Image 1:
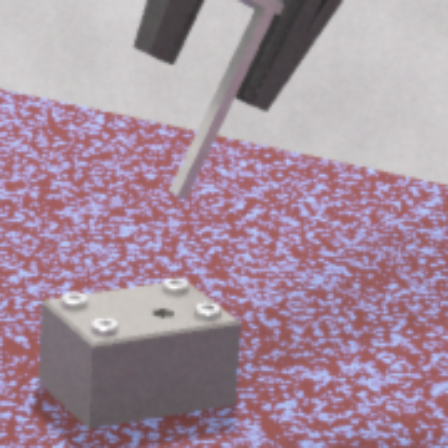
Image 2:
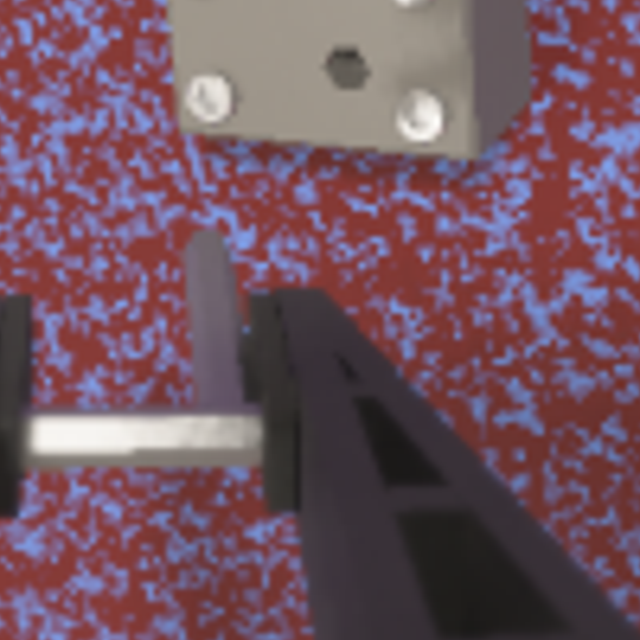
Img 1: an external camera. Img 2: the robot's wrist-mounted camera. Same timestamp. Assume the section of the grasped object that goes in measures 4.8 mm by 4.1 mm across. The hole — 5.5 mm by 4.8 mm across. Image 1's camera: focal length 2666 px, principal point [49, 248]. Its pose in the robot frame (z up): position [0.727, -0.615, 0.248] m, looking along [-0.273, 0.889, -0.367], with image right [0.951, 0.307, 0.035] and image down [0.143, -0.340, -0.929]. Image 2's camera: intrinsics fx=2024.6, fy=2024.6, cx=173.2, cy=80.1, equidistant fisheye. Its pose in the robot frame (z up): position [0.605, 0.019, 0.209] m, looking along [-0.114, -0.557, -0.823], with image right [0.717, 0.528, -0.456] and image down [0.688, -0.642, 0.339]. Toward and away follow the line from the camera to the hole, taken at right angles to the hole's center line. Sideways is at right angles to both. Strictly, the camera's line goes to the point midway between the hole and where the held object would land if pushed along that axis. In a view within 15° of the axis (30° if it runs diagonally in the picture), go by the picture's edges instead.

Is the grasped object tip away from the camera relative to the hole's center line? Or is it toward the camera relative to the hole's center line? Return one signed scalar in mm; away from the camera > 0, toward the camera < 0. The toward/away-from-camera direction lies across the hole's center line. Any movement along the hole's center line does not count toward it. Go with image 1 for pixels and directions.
-8.4
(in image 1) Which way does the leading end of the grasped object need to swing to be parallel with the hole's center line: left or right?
right
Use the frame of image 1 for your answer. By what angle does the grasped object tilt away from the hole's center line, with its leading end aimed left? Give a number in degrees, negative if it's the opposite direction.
22
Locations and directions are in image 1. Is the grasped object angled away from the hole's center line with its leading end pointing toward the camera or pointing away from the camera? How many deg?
20° toward
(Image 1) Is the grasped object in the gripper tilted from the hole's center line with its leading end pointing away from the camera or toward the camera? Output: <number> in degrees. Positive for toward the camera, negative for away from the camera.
20
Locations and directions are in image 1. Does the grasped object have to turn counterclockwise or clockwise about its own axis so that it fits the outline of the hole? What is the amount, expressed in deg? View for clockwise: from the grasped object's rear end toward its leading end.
Unclear from this view: somewhere between 17° clockwise and 21° counterclockwise. A closer look or another angle would help.
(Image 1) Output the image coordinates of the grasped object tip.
[177, 196]
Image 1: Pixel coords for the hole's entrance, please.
[163, 313]
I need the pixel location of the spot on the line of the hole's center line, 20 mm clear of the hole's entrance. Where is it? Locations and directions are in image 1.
[168, 228]
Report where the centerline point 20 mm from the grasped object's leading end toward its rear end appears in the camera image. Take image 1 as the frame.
[217, 111]
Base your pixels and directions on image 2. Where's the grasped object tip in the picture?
[207, 250]
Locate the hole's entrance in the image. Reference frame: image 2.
[347, 69]
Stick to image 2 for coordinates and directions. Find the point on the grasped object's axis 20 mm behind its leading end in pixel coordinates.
[215, 321]
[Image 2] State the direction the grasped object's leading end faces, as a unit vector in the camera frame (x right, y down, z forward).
[-0.02, -0.23, 0.97]
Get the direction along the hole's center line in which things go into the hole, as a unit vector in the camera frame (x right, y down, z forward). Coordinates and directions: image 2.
[0.46, -0.34, 0.82]
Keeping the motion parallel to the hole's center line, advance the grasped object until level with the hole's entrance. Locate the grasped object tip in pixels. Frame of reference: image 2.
[330, 137]
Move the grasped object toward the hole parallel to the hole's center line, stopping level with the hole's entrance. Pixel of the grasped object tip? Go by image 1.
[169, 328]
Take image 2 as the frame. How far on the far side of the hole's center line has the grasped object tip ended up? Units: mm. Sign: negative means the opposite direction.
7.4
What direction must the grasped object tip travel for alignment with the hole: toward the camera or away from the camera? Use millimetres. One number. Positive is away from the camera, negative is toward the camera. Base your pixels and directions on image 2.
-7.4
